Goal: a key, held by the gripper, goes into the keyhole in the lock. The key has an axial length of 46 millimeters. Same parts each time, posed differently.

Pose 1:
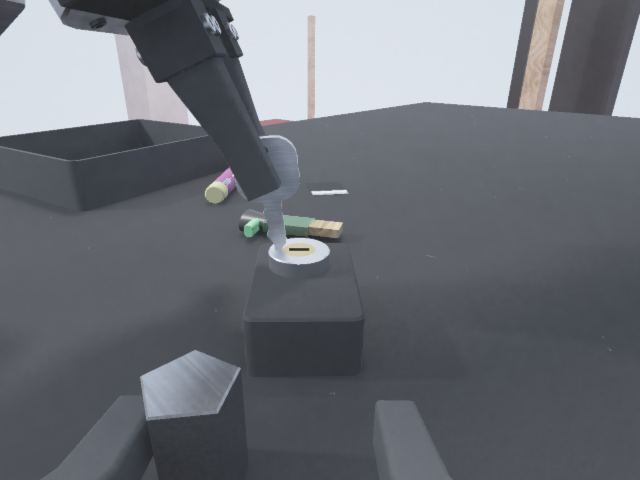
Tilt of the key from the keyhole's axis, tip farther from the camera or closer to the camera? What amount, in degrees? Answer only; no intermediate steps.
Farther, 2°

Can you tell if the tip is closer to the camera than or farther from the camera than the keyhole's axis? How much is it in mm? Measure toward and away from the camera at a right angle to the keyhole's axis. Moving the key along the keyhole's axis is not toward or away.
Farther, 0.7 mm

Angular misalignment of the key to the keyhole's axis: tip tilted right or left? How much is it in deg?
Right, 6°

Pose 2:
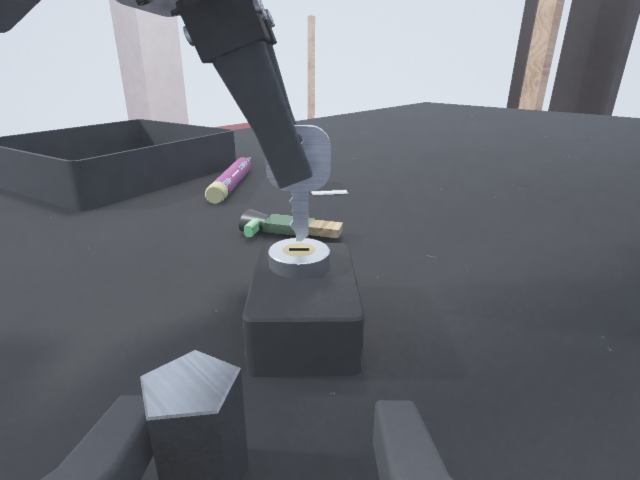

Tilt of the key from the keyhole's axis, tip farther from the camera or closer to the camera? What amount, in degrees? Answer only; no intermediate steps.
0°

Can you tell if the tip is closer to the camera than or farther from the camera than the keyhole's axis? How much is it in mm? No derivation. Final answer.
0.0 mm

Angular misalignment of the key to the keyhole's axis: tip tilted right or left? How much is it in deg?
0°

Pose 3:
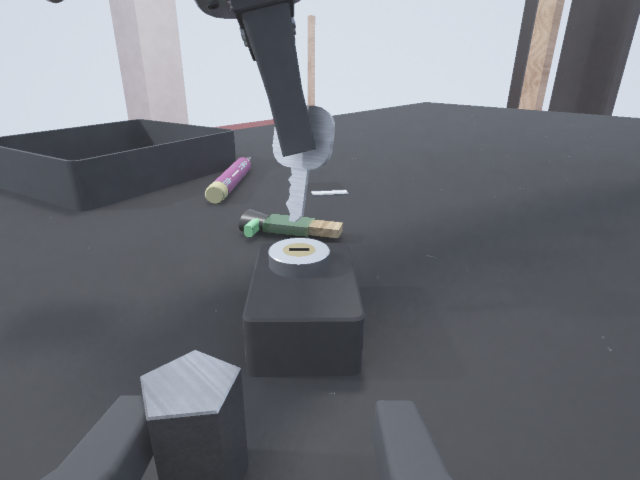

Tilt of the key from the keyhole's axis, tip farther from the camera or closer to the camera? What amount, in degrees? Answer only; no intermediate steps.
Closer, 15°

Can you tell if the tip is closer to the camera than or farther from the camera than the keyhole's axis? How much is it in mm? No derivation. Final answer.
Farther, 2.5 mm

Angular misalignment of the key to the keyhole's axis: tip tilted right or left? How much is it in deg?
Left, 8°

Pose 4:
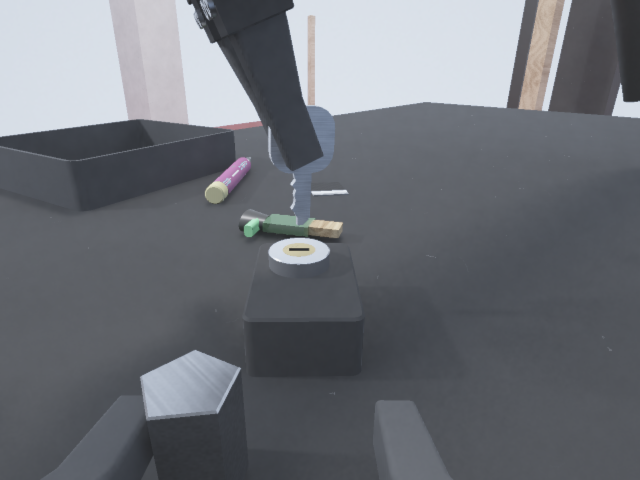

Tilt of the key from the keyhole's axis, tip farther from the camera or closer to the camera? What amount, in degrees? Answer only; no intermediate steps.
Farther, 1°

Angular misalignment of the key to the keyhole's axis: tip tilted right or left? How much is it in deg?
Left, 2°

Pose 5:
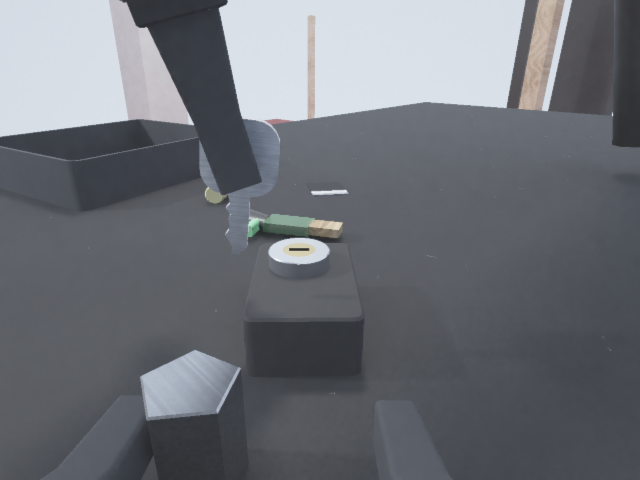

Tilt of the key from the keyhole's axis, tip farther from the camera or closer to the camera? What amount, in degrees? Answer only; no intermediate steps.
Farther, 2°

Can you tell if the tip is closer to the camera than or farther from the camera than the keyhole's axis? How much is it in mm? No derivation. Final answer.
Closer, 23.2 mm

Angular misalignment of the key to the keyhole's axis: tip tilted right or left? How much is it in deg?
Left, 7°
